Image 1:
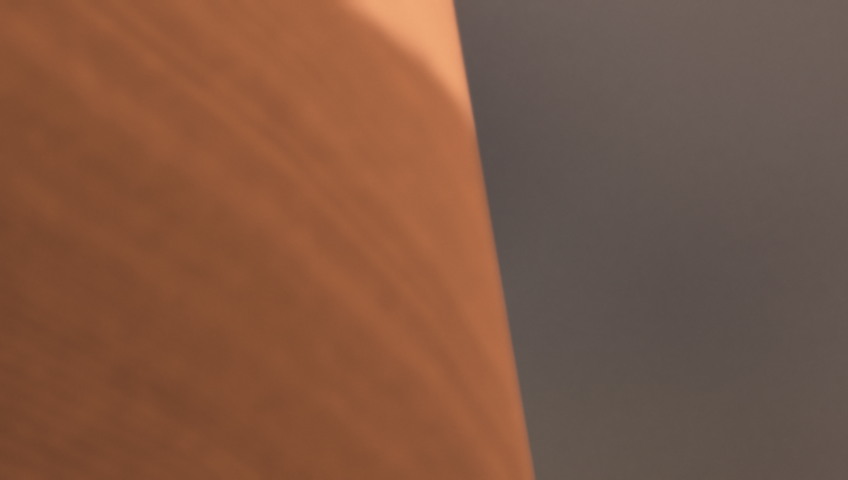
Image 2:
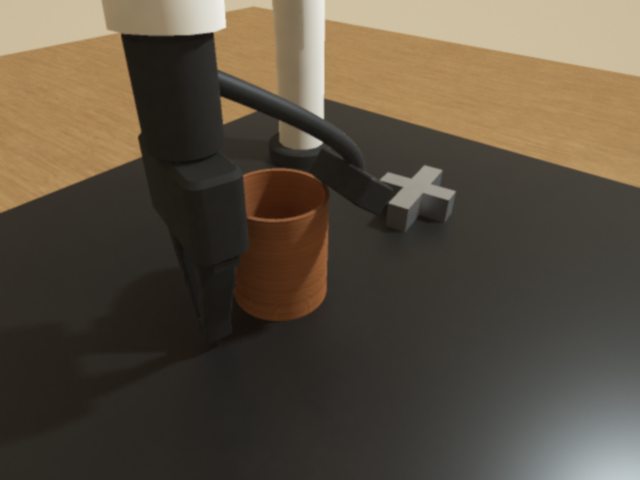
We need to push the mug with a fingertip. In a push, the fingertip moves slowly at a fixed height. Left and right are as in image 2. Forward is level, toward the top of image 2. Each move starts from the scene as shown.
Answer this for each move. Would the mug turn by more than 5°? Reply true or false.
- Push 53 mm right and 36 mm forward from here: true
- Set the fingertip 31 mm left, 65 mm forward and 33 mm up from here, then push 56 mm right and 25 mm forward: true
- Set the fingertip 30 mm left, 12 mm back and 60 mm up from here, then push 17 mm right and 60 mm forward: true
